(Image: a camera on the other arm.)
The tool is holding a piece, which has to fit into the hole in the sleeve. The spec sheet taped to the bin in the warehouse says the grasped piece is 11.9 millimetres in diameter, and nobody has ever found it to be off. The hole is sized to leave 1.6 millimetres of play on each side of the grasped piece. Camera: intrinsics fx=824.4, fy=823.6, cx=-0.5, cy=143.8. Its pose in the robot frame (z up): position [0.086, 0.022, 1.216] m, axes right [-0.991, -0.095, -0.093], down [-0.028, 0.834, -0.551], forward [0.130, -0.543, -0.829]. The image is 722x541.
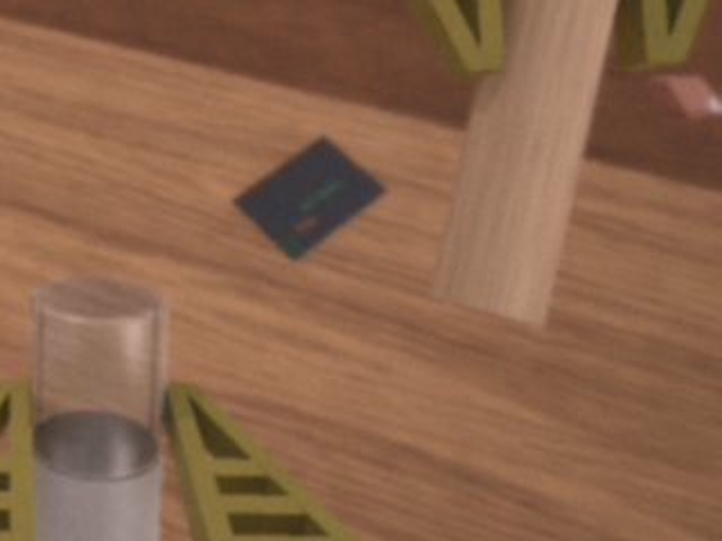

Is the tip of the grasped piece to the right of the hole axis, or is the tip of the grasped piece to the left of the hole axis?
right

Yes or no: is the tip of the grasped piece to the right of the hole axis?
yes

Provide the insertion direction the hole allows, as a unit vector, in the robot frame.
[0.00, 0.74, -0.68]

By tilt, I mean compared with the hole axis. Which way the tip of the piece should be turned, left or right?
It should be turned to the right.

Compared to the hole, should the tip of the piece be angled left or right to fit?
Right.

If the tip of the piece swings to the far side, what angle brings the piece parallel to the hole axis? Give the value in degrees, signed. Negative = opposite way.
+17

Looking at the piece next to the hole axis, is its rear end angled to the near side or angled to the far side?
far side

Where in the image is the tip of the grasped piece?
(483, 312)

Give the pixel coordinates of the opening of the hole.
(99, 296)

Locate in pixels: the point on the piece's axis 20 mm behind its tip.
(521, 147)

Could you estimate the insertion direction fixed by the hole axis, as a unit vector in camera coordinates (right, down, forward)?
[-0.01, 0.99, 0.16]

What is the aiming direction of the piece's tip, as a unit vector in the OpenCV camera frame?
[-0.26, 0.96, -0.07]

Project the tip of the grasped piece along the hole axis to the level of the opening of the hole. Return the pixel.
(481, 329)
